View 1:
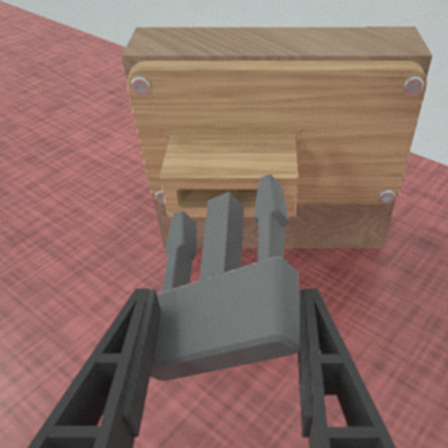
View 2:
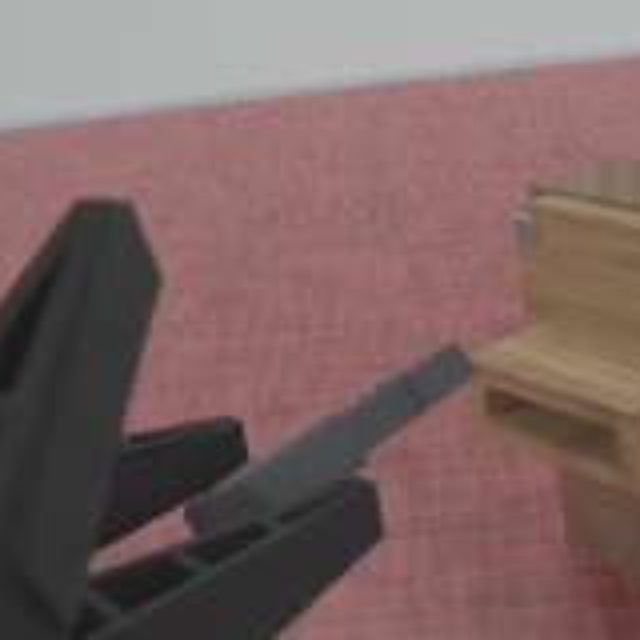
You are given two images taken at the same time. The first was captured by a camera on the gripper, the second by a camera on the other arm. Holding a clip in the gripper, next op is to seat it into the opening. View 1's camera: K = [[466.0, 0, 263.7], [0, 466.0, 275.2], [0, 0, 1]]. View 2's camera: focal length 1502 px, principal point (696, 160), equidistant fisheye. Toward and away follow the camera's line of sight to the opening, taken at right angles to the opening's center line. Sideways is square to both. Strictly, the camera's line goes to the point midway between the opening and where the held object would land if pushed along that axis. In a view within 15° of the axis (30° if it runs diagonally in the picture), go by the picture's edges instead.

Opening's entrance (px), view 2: (549, 425)
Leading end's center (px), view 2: (427, 377)
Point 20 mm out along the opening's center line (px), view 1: (227, 236)
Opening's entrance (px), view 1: (230, 198)
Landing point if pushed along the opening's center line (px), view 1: (231, 144)

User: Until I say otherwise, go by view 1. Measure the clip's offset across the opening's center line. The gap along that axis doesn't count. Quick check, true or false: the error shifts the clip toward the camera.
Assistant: True

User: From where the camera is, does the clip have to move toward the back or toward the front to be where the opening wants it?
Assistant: back

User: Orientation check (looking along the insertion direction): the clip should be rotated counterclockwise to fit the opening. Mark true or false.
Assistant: False

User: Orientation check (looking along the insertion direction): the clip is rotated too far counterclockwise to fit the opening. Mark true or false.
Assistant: True

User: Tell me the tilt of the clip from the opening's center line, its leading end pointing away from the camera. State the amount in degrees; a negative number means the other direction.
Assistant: -11

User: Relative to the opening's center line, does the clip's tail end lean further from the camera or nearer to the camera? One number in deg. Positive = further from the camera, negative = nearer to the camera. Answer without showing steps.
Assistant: +11
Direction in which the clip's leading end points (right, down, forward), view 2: [0.63, -0.43, 0.65]
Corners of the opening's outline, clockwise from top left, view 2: (483, 384), (617, 429), (620, 468), (487, 421)
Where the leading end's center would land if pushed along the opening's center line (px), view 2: (544, 325)
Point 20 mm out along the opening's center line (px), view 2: (475, 462)
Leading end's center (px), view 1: (226, 202)
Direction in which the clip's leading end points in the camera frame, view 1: [0.01, -0.85, 0.52]
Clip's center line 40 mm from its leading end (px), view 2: (256, 497)
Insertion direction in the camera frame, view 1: [0.00, -0.73, 0.68]

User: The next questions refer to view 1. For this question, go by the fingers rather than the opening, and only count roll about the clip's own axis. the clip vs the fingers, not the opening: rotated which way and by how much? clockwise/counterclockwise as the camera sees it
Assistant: counterclockwise, 31°

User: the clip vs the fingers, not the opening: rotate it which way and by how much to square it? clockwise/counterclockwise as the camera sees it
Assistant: clockwise, 31°
